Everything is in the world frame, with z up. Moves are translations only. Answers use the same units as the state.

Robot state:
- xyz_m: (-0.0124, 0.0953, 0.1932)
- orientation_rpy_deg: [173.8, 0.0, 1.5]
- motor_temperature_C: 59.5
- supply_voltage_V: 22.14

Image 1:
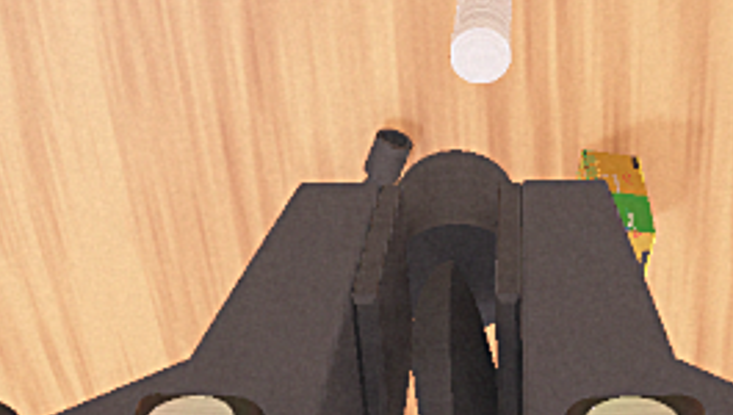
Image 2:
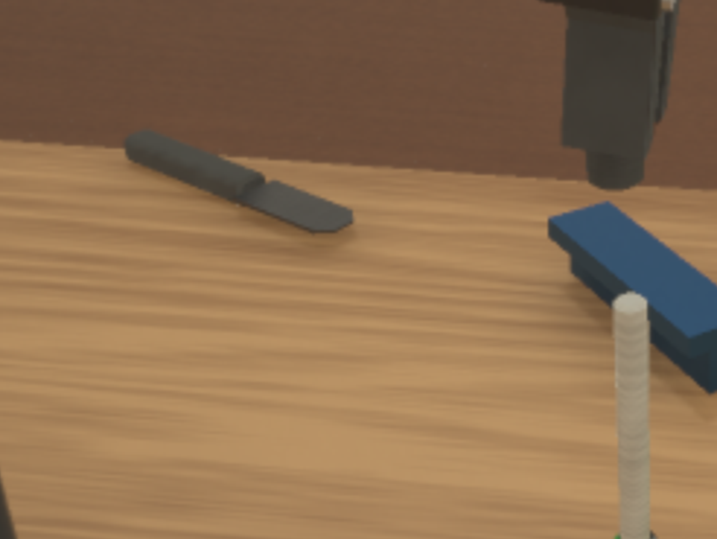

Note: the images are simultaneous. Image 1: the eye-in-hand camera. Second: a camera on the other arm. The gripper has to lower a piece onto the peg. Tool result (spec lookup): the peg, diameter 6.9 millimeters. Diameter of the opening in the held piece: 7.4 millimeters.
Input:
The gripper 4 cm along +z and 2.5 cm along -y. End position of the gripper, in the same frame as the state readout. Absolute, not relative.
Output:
(-0.0124, 0.0703, 0.2332)

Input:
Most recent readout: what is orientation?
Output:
[173.8, 0.0, 1.5]
